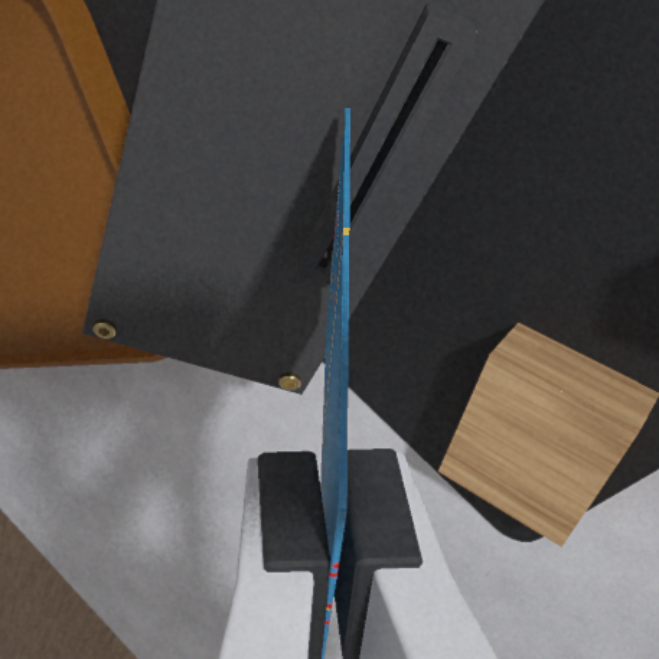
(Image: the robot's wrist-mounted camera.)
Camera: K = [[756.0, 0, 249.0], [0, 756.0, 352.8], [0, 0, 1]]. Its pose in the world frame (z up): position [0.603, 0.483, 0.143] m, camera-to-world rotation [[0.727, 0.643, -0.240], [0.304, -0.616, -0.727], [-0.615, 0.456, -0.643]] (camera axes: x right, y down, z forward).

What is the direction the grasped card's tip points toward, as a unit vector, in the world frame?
[-0.56, -0.03, -0.83]

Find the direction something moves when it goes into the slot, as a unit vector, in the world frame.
[-0.57, 0.00, -0.82]

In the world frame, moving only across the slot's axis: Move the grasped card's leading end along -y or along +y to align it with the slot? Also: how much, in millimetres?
14.6 mm +y

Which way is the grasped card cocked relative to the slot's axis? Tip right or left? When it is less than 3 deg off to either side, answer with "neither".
neither

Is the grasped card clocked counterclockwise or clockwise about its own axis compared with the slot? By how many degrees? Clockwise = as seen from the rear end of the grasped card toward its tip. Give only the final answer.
19 deg counterclockwise

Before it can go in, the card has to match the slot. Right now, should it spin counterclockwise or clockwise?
clockwise

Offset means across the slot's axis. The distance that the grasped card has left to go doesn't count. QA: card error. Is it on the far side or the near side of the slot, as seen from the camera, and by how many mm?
Far side, 12.7 mm

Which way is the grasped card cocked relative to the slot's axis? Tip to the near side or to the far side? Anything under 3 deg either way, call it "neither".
neither
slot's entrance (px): [374, 171]
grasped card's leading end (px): [336, 227]
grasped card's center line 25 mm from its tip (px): [334, 308]
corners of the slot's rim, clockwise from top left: [436, 44], [446, 48], [326, 268], [319, 266]
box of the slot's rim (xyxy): [319, 44, 446, 268]
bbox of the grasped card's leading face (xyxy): [326, 114, 349, 316]
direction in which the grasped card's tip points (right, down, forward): [0.10, -0.72, 0.69]
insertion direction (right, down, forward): [0.09, -0.74, 0.67]
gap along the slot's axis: 1.1 mm
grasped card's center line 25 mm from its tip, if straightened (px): [334, 311]
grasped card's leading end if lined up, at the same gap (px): [374, 174]
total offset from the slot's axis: 14.7 mm
